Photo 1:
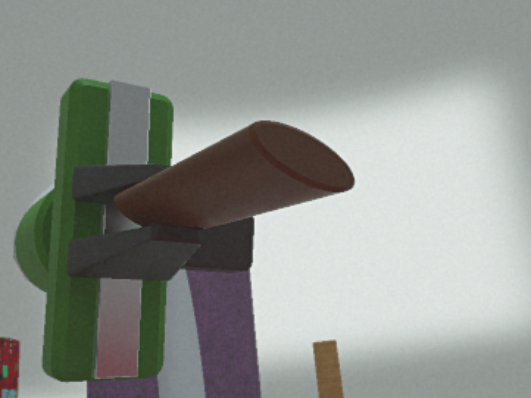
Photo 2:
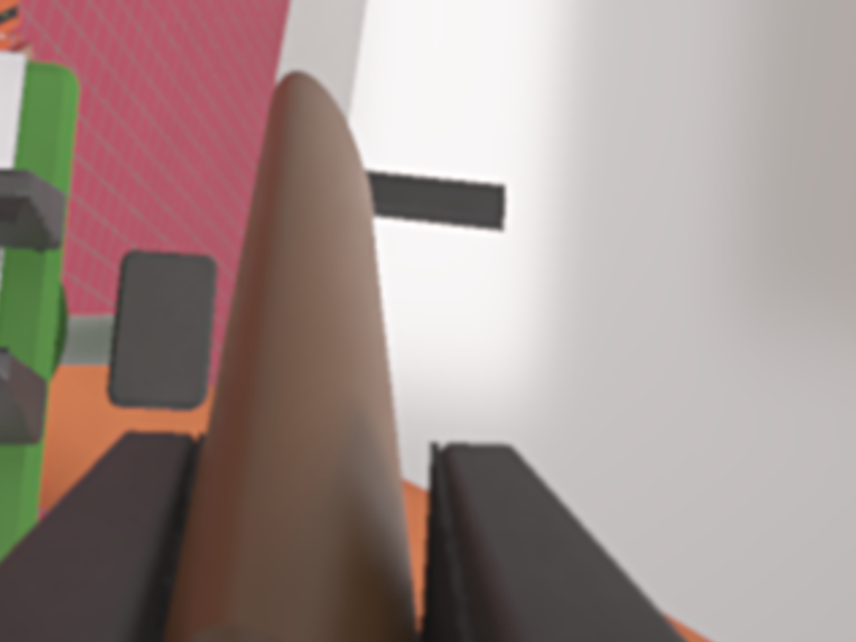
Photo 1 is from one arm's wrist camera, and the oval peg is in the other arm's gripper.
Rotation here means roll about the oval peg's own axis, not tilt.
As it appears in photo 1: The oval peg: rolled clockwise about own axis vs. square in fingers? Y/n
Yes

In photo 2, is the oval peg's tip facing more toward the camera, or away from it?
Away

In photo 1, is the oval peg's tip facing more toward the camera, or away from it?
Toward

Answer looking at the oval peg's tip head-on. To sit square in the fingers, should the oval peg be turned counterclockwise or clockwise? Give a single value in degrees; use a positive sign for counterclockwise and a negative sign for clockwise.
+16.1
